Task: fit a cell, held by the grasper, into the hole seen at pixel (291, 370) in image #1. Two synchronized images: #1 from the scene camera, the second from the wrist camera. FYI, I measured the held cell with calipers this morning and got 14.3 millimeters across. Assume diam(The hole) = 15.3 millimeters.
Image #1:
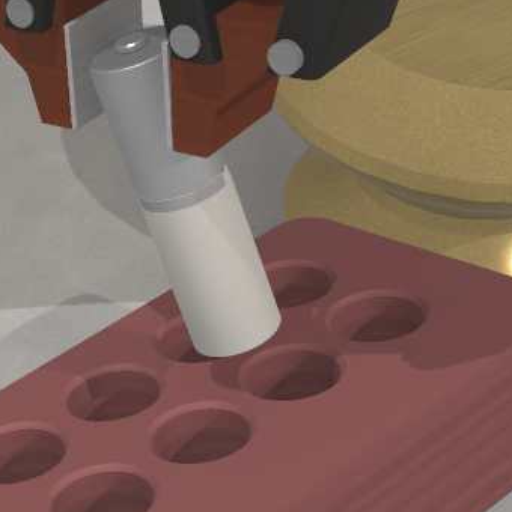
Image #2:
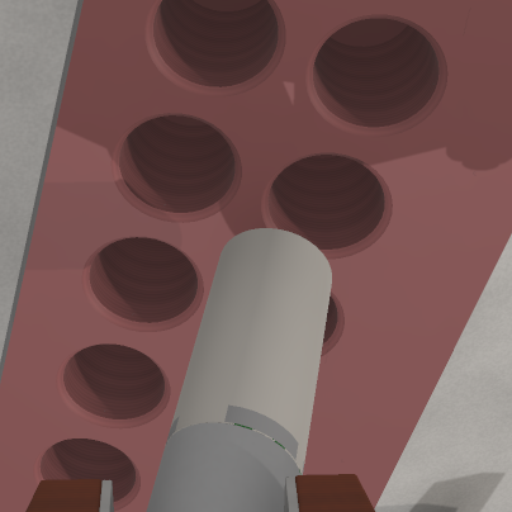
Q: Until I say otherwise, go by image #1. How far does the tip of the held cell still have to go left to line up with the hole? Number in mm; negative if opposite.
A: -7.4

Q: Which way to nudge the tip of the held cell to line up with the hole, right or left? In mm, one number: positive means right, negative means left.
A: 7.4

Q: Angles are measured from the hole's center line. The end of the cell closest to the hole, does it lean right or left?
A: It leans right.

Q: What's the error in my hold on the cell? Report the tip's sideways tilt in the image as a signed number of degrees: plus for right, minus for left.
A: 10°

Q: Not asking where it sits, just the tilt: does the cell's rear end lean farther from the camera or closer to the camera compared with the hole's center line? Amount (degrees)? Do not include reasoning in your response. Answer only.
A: 0°
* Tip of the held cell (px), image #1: (237, 332)
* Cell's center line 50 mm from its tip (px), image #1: (132, 46)
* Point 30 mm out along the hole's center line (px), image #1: (267, 201)
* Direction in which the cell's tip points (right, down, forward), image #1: [0.33, 0.83, 0.44]
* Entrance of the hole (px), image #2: (326, 207)
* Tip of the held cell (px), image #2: (275, 269)
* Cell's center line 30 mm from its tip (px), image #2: (228, 482)
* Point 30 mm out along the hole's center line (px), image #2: (336, 382)
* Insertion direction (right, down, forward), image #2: [0.08, -0.44, 0.89]
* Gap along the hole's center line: 8.1 mm
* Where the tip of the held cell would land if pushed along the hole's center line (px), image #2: (276, 228)
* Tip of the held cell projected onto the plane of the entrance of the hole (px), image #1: (244, 376)
